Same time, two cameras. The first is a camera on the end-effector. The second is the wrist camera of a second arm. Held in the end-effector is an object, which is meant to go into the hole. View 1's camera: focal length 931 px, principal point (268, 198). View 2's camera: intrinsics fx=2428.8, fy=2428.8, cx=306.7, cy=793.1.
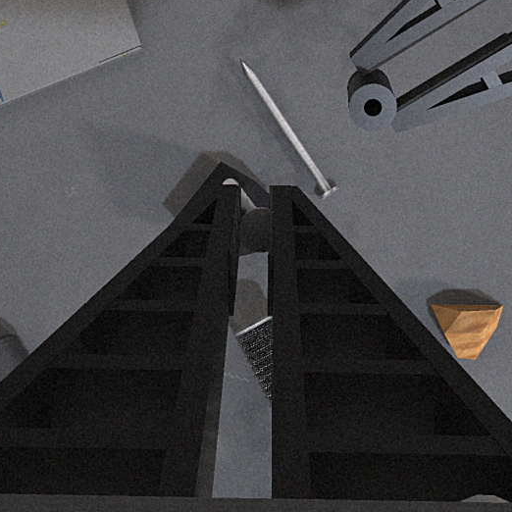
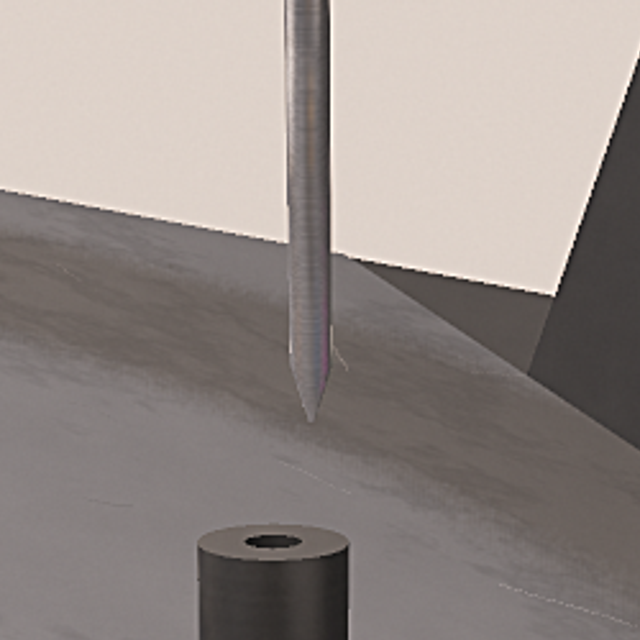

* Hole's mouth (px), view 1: (372, 107)
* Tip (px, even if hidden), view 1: (227, 182)
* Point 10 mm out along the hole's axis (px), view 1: (374, 116)
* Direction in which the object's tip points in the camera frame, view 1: [-0.14, -0.16, 0.98]
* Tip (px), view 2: (311, 421)
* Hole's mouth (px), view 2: (273, 541)
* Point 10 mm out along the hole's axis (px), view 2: (272, 395)
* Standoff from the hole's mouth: 1.3 mm
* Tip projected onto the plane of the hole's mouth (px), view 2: (311, 437)
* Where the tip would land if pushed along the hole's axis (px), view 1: (228, 181)

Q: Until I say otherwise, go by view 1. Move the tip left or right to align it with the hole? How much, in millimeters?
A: Right, 31.6 mm

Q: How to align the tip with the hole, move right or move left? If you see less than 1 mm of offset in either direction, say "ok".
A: Right

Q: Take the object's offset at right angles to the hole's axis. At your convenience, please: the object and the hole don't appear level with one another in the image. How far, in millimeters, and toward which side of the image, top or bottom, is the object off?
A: Toward the bottom, 17.1 mm

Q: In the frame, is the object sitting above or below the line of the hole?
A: Below

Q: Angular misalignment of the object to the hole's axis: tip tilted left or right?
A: Left

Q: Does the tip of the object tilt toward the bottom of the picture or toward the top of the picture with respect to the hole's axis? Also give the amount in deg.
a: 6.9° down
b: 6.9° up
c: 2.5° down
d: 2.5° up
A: a

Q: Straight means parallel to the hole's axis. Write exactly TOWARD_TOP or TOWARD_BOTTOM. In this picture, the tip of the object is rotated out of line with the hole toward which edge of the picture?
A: TOWARD_BOTTOM
